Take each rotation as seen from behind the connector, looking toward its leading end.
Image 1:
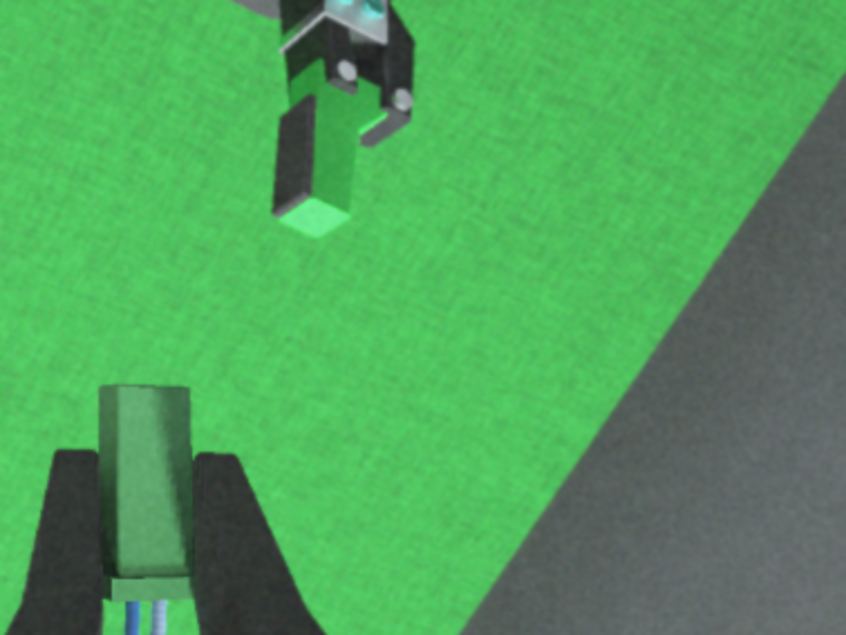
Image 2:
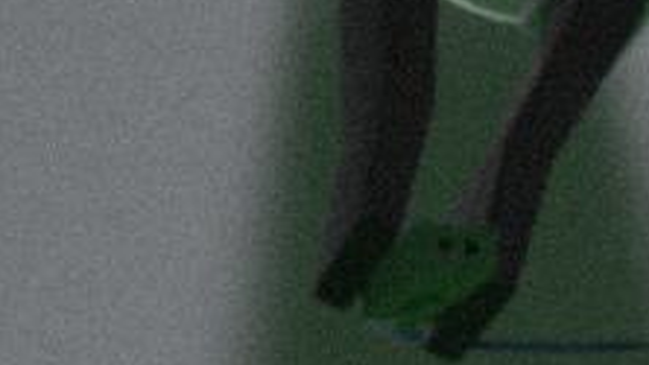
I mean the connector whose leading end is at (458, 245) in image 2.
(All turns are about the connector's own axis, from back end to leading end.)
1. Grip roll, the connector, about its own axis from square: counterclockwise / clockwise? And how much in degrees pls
23° clockwise

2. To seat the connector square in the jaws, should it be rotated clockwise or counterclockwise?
Counterclockwise
